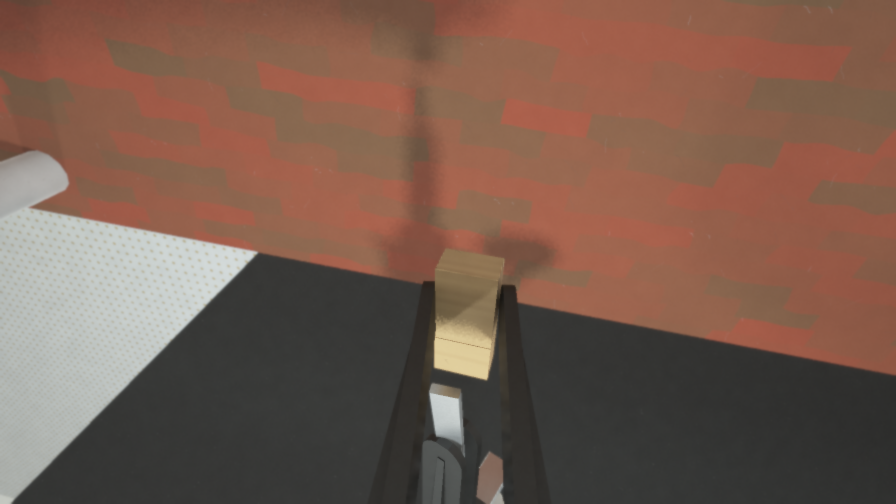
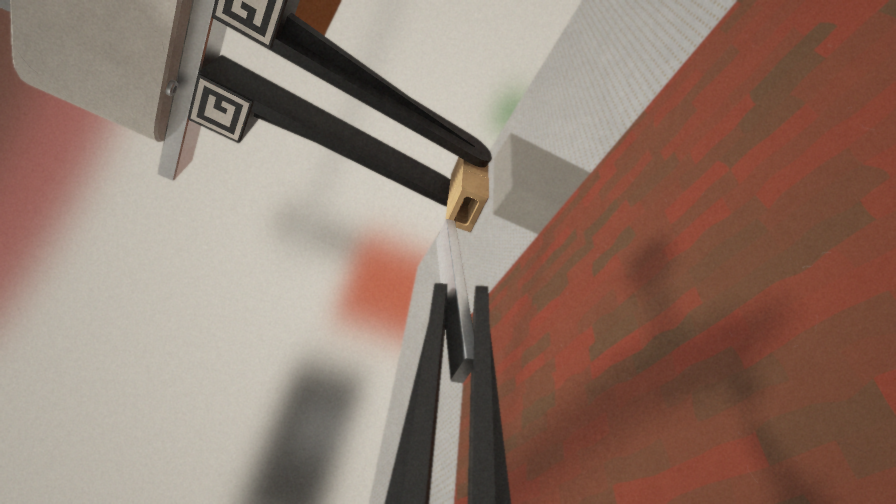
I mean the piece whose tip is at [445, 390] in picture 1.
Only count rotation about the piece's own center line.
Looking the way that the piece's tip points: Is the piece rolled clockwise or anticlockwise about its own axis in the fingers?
Clockwise
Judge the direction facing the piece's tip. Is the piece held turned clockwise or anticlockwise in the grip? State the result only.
Anticlockwise
